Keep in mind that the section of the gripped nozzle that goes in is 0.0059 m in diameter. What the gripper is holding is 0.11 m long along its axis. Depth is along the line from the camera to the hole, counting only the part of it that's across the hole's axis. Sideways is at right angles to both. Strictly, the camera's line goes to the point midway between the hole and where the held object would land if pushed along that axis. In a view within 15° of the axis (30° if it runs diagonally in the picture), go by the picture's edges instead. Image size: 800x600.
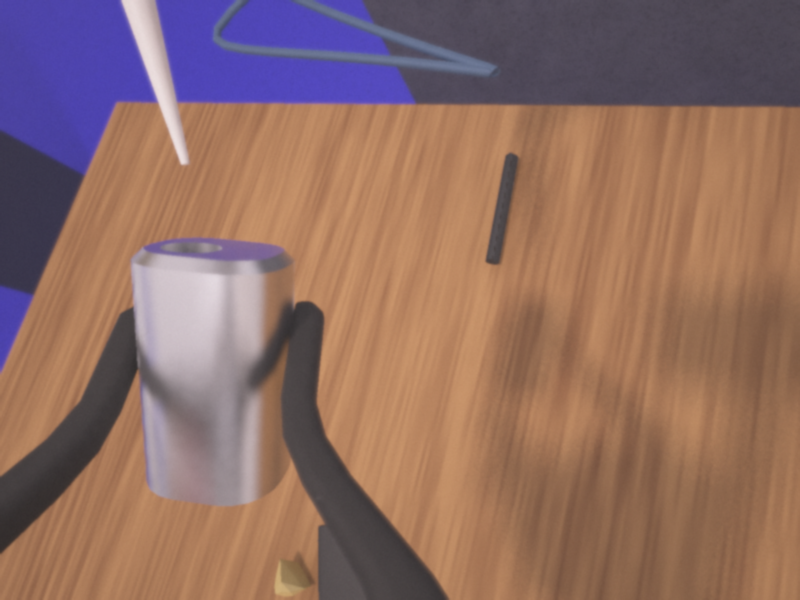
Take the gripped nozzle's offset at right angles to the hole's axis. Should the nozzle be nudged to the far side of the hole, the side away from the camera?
No
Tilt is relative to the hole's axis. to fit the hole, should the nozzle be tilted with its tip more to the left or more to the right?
left
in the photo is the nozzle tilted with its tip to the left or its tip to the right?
right
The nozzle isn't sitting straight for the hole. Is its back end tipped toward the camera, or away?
Away
